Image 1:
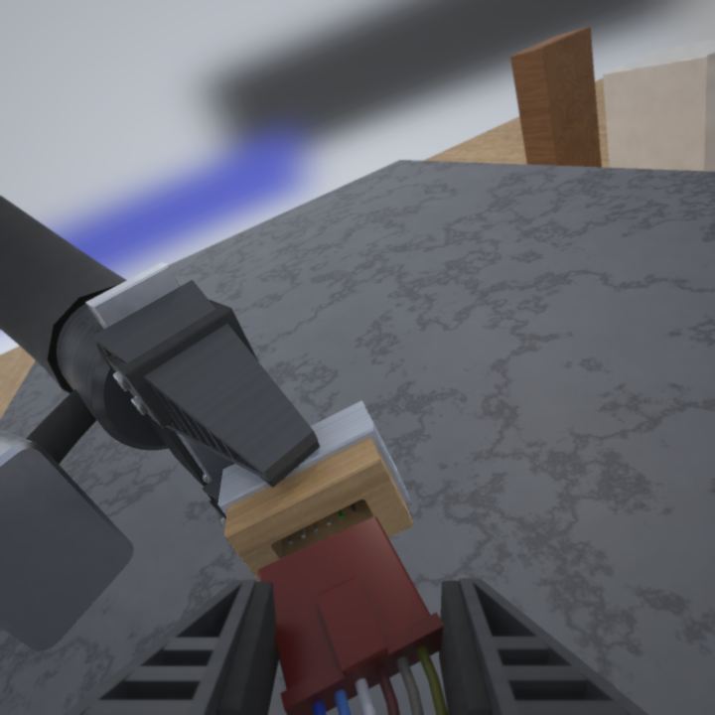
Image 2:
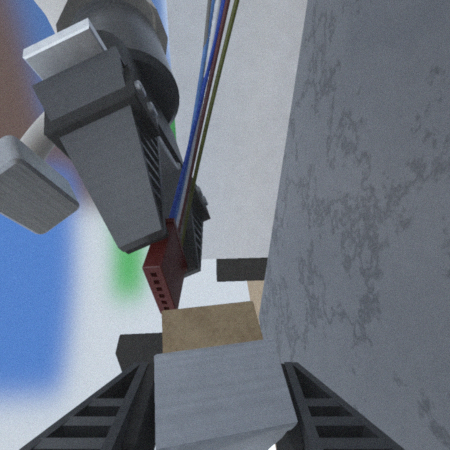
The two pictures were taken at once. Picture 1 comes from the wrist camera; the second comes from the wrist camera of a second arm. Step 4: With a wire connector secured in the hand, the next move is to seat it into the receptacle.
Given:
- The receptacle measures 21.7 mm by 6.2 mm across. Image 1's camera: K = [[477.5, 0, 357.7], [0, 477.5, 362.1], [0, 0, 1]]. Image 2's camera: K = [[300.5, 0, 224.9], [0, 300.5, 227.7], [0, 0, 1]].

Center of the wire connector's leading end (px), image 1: (321, 550)
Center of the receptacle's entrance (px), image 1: (323, 531)
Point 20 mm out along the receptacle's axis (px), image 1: (336, 611)
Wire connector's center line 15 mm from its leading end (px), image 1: (354, 633)
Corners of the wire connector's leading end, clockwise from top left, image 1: (256, 568), (376, 514), (380, 534), (265, 587)
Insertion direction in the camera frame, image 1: [-0.18, -0.35, 0.92]
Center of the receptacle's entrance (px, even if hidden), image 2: (204, 340)
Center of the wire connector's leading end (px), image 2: (160, 292)
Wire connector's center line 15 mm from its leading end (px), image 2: (170, 256)
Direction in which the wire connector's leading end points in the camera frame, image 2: [-0.04, 0.62, -0.78]
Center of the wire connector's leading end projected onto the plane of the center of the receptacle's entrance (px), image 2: (162, 350)
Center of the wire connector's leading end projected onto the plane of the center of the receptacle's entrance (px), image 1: (312, 489)

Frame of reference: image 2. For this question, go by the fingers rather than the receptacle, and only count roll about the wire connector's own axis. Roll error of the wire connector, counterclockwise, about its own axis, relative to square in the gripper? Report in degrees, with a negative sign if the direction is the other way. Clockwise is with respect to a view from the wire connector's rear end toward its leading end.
9

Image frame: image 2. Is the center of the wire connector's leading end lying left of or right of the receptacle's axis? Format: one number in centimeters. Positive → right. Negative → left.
-1.1

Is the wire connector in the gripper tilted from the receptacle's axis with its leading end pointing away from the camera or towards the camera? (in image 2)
Towards

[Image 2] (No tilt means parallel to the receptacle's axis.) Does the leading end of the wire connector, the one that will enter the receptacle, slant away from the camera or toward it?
toward

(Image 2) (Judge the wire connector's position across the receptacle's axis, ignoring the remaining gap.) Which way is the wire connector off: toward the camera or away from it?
Away from the camera, 2 mm.

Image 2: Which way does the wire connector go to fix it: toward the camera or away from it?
Toward the camera, 2 mm.

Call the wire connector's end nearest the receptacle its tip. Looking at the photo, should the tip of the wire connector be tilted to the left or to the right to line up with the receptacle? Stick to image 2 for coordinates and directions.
To the right.

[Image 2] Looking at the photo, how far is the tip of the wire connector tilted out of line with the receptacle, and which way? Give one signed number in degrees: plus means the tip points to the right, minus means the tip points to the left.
-13°

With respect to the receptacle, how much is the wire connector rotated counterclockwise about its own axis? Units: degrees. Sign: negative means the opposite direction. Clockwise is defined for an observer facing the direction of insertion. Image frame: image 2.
-12
